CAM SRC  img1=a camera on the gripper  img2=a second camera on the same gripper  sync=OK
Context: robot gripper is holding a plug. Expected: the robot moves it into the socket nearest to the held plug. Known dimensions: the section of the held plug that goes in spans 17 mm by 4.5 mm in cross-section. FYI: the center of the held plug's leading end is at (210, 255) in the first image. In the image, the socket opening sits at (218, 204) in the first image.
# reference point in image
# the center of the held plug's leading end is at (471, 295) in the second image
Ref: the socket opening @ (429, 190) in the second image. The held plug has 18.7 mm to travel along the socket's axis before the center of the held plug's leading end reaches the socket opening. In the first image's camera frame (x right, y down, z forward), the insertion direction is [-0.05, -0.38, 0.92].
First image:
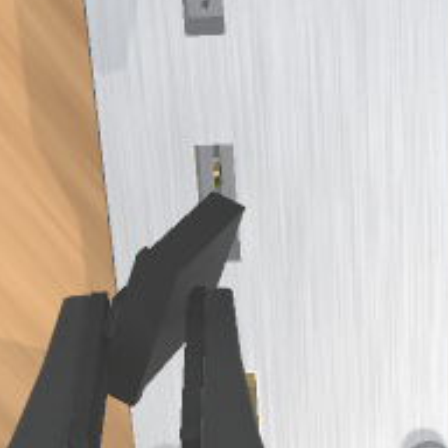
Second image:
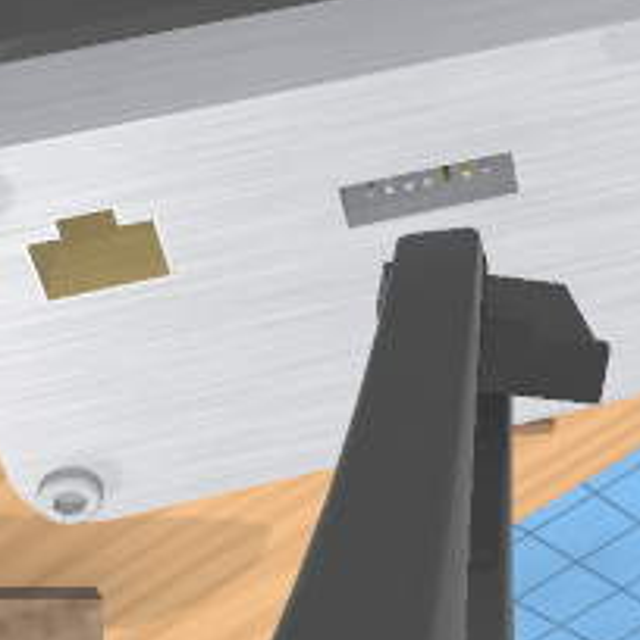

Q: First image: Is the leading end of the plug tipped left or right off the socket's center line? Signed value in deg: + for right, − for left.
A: 22

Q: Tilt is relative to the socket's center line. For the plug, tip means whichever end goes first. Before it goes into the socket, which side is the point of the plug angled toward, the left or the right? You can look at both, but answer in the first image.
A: It's angled toward the right.

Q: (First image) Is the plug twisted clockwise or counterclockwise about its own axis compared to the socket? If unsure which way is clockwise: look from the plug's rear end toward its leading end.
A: clockwise

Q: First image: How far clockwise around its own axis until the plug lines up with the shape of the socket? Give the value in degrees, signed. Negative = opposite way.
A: -22

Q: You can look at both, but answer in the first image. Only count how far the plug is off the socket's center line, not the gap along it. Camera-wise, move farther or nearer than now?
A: Farther

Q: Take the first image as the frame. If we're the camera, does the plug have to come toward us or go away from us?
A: away from us

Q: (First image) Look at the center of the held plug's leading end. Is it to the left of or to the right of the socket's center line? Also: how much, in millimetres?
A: 0.5 mm left

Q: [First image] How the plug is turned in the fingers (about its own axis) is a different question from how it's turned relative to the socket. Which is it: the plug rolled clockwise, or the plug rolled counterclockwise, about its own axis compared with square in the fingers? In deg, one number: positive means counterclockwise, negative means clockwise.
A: -22

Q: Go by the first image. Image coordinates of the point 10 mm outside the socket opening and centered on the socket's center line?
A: (215, 237)

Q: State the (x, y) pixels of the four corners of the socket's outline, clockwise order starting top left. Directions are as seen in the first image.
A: (194, 145), (233, 143), (241, 261), (203, 263)

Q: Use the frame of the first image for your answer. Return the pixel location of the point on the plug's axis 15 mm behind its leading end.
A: (156, 310)

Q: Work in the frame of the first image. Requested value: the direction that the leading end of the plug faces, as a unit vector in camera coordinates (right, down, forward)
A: [0.32, -0.33, 0.89]

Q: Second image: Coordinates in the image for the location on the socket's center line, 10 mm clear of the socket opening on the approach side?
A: (440, 247)

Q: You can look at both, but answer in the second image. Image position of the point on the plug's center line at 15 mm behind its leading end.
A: (488, 343)

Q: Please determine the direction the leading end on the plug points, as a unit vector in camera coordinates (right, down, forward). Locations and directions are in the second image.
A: [-0.23, -0.16, 0.96]

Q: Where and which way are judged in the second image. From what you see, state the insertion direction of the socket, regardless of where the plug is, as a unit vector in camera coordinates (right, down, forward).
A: [-0.23, -0.51, 0.83]

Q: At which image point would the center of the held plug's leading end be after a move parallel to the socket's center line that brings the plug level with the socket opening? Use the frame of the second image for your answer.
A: (448, 184)

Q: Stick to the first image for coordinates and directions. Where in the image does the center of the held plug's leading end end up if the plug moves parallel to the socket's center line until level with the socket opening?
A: (215, 191)

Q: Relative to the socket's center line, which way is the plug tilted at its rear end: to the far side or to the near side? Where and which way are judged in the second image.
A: near side

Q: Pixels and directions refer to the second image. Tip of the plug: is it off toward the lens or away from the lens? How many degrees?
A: Away from the lens, 21°
